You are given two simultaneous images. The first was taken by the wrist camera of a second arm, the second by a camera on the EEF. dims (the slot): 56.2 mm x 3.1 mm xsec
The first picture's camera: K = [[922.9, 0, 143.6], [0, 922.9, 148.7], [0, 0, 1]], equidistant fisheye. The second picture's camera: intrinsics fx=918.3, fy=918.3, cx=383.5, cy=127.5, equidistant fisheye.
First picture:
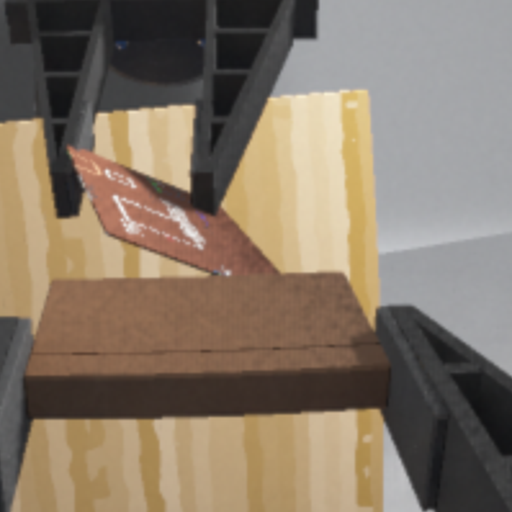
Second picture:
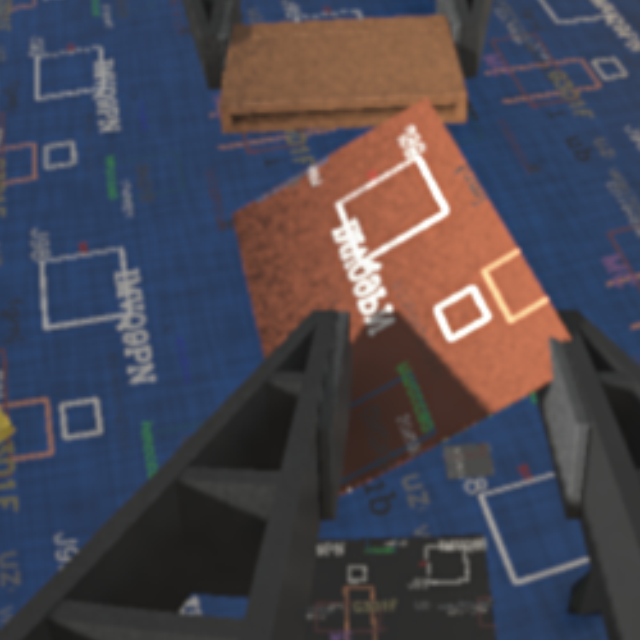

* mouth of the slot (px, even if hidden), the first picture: (198, 294)
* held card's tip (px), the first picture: (213, 273)
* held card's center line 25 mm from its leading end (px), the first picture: (188, 238)
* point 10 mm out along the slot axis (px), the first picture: (196, 277)
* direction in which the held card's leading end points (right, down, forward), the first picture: [0.19, 0.24, -0.95]
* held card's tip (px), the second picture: (328, 157)
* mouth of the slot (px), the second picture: (343, 114)
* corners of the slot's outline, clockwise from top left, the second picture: (230, 114), (456, 103), (456, 114), (231, 124)
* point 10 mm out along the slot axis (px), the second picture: (344, 136)
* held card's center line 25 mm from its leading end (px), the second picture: (353, 221)
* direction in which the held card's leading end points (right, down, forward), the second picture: [-0.26, -0.52, 0.81]
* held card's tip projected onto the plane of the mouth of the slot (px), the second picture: (327, 120)
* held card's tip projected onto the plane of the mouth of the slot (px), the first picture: (218, 301)

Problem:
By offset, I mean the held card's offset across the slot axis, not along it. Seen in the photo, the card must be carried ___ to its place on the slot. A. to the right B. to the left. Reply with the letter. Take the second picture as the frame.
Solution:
A

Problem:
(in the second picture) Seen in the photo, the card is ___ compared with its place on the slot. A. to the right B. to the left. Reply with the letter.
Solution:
B

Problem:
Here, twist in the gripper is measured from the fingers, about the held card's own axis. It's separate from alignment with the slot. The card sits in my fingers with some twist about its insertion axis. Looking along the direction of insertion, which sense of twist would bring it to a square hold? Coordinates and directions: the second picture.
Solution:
Clockwise

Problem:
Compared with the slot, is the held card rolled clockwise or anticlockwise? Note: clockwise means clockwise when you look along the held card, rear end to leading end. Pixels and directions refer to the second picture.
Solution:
anticlockwise

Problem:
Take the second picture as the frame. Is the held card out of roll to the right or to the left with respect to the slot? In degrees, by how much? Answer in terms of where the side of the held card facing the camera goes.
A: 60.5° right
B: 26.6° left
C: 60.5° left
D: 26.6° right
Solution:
B

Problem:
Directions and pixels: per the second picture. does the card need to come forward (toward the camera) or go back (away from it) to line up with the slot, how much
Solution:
forward, 1.7 mm

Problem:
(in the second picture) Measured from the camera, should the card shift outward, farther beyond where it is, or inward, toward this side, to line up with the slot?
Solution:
Inward

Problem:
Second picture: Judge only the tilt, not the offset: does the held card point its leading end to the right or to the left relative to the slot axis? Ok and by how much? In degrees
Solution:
left, 11.7°

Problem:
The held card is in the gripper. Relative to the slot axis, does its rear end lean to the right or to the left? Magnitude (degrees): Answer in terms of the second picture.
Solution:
right, 11.7°

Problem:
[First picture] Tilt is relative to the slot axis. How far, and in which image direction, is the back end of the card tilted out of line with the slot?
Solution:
11.6° to the left

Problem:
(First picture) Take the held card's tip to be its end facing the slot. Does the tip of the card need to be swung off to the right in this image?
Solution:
No.
